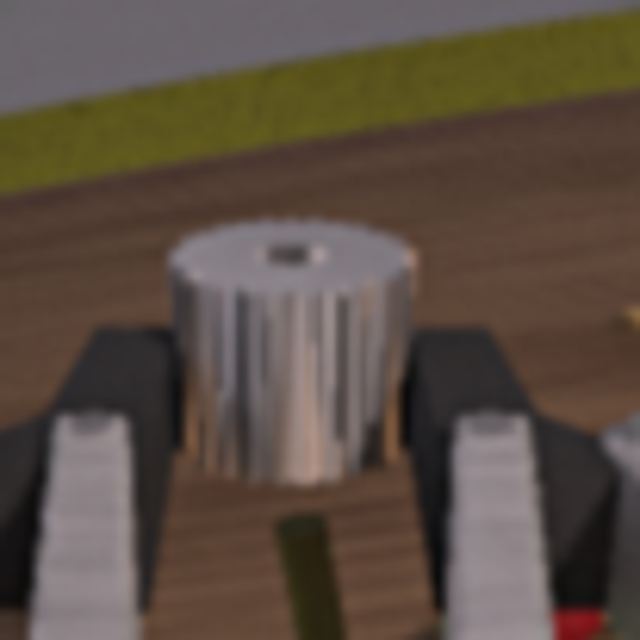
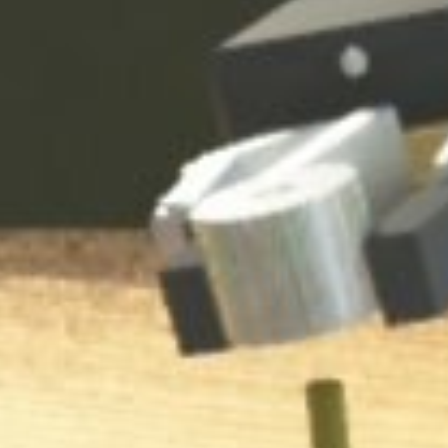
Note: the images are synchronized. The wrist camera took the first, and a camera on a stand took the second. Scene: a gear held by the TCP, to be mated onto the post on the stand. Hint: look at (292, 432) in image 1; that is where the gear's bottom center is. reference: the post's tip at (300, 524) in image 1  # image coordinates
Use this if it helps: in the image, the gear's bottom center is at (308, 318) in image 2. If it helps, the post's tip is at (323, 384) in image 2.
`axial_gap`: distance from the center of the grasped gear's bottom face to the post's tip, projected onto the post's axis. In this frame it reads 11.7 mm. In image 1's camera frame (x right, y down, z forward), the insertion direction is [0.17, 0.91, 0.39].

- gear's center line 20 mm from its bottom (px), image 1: (292, 268)
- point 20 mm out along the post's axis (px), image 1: (271, 371)
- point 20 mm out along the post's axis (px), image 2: (310, 268)
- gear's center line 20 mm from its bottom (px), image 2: (276, 201)
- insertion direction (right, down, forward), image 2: [0.05, 0.94, 0.33]
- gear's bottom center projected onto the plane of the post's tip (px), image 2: (316, 386)
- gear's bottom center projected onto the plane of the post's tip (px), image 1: (308, 520)

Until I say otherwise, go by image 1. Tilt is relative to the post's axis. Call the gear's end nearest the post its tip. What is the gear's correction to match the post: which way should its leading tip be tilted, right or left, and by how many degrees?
Right, 10 degrees

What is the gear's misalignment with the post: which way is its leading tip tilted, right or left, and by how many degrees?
Left, 10 degrees

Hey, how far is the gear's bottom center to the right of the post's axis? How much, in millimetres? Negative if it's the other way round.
+1.0

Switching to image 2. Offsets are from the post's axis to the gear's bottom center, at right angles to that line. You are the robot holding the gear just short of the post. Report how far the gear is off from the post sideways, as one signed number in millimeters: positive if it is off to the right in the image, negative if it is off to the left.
-1.2 mm

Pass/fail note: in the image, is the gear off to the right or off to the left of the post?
Off to the left

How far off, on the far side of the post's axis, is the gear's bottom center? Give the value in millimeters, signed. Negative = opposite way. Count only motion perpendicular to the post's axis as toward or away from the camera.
-0.3
